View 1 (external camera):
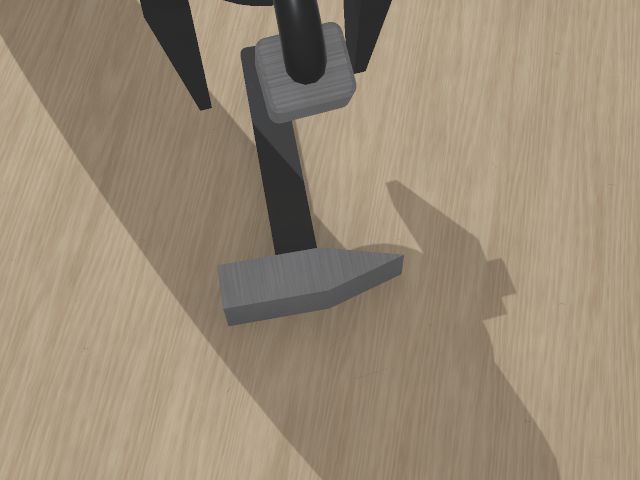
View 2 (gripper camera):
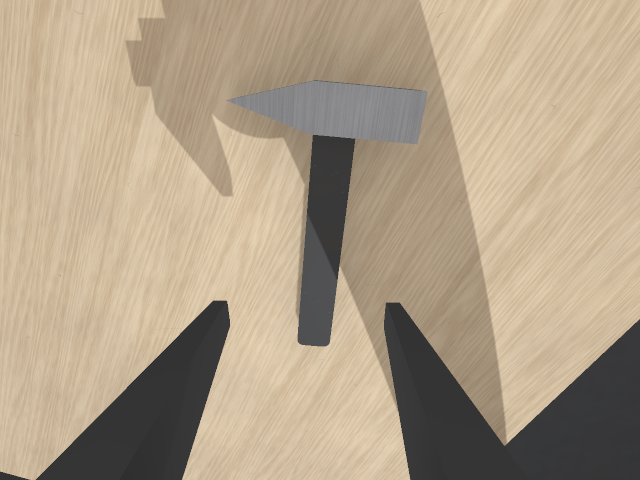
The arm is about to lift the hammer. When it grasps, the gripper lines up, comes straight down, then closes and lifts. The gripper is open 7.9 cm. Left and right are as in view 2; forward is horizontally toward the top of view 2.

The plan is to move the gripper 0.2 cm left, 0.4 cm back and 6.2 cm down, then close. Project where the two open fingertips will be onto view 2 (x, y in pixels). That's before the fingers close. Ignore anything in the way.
(250, 260) and (367, 261)

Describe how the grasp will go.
It swings in the fingers, since they grip too far from its center of mass.

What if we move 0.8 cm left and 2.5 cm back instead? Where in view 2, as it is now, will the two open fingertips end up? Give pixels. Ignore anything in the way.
(218, 349) and (366, 351)

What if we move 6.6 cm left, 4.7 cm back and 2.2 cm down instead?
(141, 351) and (267, 352)

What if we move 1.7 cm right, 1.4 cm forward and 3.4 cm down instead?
(271, 257) and (407, 258)

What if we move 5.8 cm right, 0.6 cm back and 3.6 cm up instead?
(345, 376) and (534, 379)
